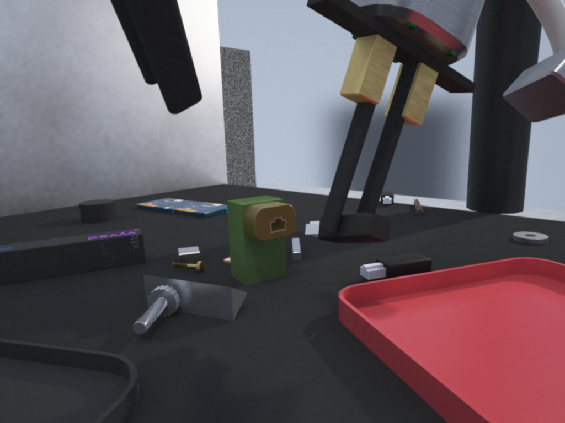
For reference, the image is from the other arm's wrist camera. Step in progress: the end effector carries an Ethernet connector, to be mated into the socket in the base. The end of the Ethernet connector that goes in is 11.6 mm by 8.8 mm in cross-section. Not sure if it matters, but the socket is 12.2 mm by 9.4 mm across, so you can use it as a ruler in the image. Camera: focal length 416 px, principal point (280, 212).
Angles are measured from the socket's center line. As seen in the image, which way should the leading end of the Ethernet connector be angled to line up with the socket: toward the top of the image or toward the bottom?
top

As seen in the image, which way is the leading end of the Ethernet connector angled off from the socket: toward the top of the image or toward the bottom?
bottom

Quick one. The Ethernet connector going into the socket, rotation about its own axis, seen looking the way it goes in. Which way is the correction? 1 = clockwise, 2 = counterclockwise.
2

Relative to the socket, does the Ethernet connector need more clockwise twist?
No.

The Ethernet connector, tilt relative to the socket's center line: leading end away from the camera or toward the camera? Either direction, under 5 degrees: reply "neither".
neither

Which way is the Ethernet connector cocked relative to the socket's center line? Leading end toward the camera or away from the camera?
toward
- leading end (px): (311, 230)
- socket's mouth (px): (278, 226)
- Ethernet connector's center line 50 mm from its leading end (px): (375, 227)
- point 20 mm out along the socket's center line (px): (294, 231)
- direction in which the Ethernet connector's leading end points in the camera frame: [-0.63, 0.07, 0.77]
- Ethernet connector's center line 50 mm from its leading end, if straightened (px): (368, 248)
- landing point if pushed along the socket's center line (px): (277, 220)
